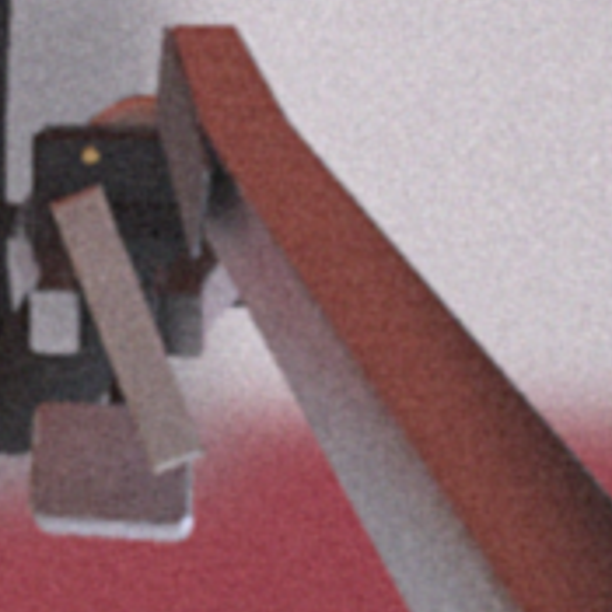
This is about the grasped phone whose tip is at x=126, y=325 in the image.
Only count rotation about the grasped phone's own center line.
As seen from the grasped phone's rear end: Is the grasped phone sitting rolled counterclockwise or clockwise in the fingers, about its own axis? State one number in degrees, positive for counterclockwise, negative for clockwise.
-22
